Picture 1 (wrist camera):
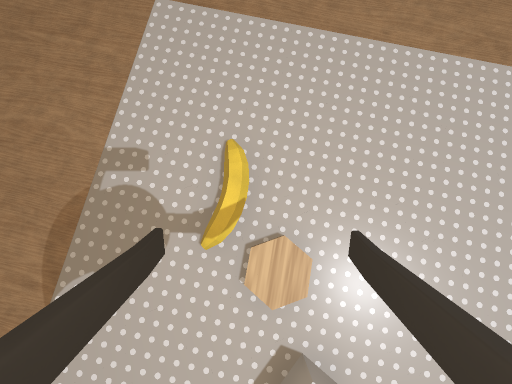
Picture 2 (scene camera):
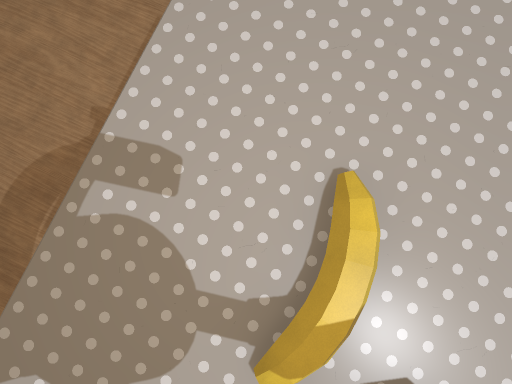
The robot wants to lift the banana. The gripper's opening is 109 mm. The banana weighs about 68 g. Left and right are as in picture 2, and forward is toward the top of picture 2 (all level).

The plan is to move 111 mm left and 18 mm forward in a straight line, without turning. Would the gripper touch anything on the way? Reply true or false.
false
